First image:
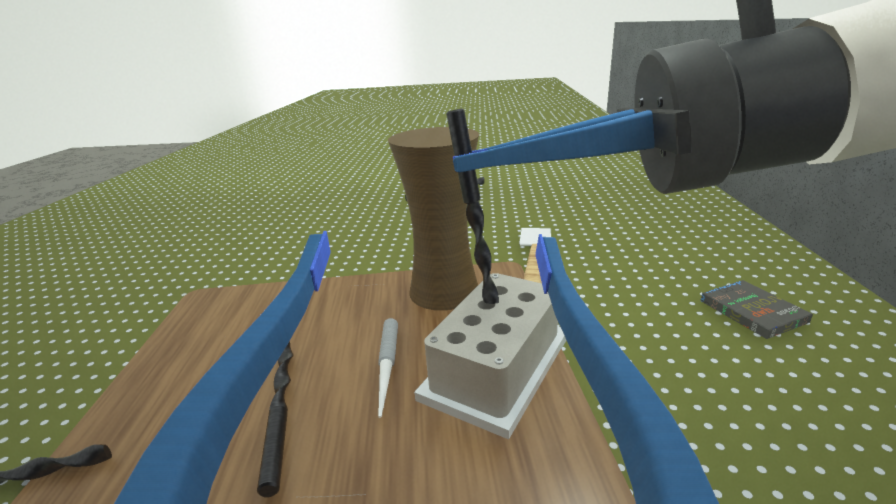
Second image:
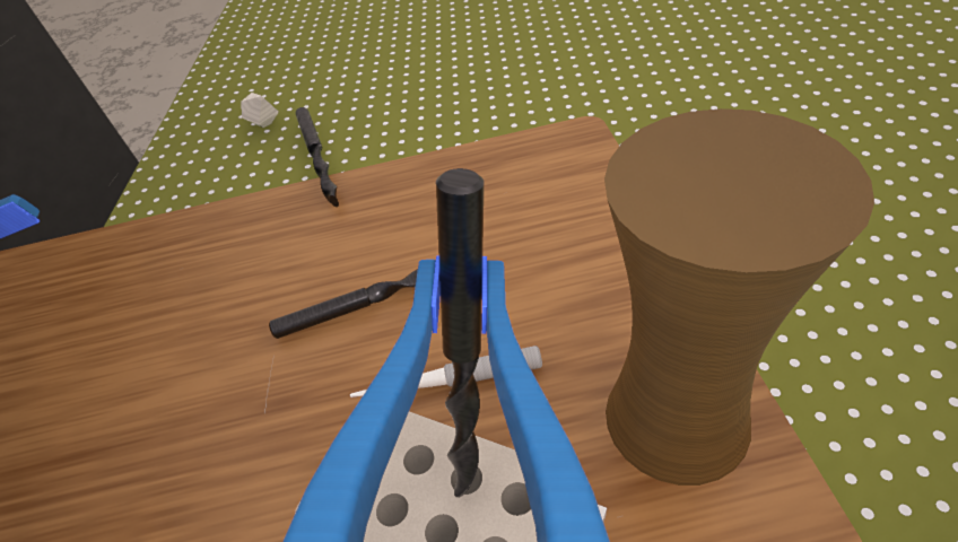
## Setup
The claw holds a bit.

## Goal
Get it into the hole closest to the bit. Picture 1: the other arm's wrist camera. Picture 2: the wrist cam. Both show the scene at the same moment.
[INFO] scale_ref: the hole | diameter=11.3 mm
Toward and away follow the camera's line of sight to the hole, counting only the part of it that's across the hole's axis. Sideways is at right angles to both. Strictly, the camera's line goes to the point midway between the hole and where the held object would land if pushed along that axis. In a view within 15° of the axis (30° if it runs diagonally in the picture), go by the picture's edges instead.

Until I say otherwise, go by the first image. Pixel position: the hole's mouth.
[486, 304]
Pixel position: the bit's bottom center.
[491, 302]
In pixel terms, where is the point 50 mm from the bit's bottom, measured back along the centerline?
[477, 226]
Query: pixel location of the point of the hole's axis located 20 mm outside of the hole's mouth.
[485, 277]
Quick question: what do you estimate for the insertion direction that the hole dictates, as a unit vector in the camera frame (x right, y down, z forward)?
[0.06, 0.90, 0.44]
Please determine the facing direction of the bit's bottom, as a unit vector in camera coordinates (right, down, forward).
[0.20, 0.94, 0.28]
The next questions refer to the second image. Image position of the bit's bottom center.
[463, 485]
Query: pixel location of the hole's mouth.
[466, 478]
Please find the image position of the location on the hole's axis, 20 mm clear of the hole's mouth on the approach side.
[457, 453]
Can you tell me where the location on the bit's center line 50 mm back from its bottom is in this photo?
[462, 388]
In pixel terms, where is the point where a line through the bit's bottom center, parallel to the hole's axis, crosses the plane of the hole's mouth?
[464, 487]
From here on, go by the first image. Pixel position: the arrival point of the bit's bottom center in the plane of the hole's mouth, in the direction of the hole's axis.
[491, 305]
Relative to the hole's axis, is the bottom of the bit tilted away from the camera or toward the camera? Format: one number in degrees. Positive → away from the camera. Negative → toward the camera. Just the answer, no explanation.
-8.8
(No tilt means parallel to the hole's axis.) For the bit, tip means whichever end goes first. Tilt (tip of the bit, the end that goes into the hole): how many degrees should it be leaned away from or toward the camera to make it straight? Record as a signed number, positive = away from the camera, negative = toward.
8.8°
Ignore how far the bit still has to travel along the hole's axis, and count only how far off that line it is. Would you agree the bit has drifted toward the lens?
Yes
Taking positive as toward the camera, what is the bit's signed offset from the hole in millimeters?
+0.8 mm
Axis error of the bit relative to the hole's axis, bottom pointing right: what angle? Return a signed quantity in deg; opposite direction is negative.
8.9
